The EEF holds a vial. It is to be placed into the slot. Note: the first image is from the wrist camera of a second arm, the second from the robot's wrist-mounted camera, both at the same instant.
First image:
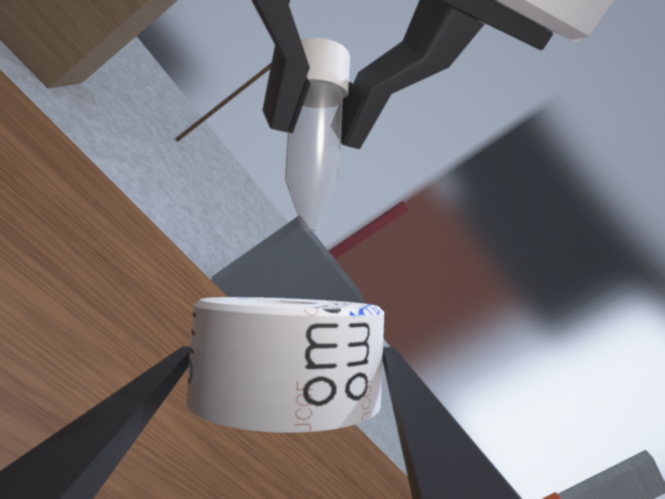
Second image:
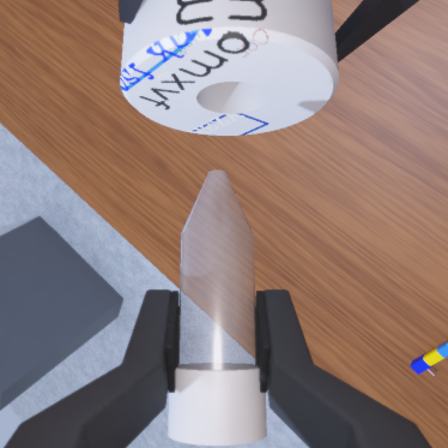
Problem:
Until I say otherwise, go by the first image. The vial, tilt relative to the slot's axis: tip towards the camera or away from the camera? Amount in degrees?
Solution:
0.0°
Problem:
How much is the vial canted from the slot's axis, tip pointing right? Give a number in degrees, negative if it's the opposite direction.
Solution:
0.0
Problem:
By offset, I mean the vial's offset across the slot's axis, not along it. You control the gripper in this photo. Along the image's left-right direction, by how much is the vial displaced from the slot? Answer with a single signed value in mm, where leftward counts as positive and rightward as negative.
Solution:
-5.9 mm
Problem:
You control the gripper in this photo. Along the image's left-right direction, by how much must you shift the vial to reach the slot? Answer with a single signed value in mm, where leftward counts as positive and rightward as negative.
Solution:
+5.9 mm
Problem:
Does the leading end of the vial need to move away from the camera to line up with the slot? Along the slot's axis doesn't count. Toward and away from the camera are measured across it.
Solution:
yes
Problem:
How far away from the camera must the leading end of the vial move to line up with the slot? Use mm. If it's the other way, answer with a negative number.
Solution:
3.2
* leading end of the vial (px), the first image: (309, 230)
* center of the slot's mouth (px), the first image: (287, 302)
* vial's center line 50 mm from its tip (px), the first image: (317, 79)
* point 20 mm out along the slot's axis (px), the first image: (290, 240)
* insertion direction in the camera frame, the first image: [-0.05, 1.00, -0.08]
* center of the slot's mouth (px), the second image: (231, 98)
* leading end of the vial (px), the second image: (217, 172)
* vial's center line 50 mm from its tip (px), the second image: (217, 393)
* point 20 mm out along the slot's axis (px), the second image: (232, 167)
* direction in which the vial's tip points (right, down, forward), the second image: [0.00, -0.94, 0.33]
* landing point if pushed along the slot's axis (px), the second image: (217, 89)
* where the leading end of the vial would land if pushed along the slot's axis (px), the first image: (305, 303)
